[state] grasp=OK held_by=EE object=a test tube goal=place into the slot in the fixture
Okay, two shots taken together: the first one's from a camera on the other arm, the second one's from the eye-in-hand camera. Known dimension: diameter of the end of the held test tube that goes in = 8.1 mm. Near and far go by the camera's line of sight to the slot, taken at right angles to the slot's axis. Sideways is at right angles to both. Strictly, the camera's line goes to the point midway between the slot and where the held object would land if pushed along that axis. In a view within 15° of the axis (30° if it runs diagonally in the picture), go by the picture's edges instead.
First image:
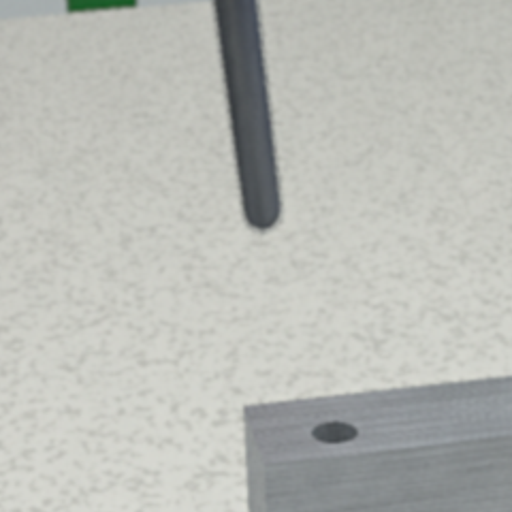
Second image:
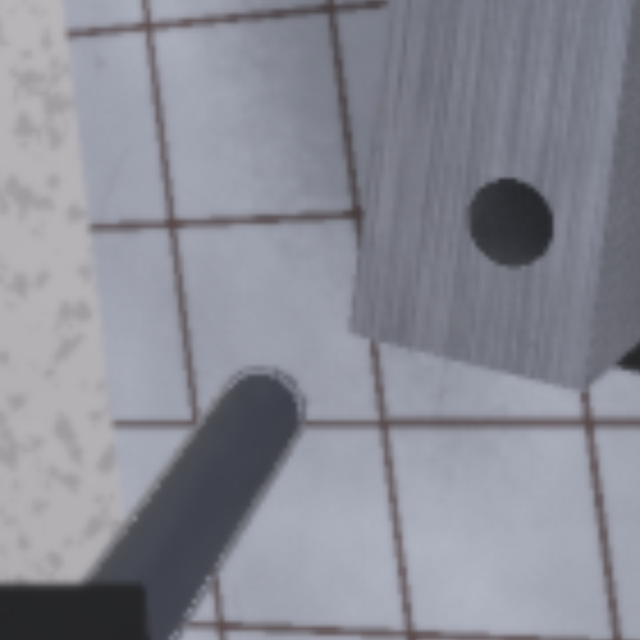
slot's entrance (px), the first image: [334, 432]
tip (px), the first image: [264, 230]
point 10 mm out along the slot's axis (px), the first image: [334, 386]
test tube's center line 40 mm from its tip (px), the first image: [237, 20]
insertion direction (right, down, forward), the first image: [0.05, 0.85, 0.52]
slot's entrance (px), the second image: [510, 222]
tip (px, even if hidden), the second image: [272, 395]
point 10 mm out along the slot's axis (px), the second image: [481, 239]
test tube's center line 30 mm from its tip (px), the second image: [173, 544]
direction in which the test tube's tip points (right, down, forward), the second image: [0.33, -0.13, 0.93]
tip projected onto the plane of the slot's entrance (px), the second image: [416, 305]
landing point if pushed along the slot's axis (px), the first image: [272, 418]
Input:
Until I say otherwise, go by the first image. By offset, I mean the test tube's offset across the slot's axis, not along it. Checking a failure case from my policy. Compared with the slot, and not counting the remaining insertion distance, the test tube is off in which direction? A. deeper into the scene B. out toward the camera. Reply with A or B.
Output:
A
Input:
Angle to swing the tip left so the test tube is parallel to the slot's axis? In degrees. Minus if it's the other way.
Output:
4
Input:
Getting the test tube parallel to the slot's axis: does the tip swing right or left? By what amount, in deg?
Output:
left, 4°
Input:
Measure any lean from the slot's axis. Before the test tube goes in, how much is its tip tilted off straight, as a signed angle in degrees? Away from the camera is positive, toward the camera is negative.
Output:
+10°
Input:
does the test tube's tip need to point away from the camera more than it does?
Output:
no
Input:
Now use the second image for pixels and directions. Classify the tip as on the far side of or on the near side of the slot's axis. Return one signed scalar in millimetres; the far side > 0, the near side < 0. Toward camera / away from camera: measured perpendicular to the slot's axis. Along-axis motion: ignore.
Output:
13.9
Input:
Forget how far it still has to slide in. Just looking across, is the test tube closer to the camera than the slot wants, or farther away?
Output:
farther away
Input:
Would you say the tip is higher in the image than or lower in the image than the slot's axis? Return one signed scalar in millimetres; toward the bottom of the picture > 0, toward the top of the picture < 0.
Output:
2.3
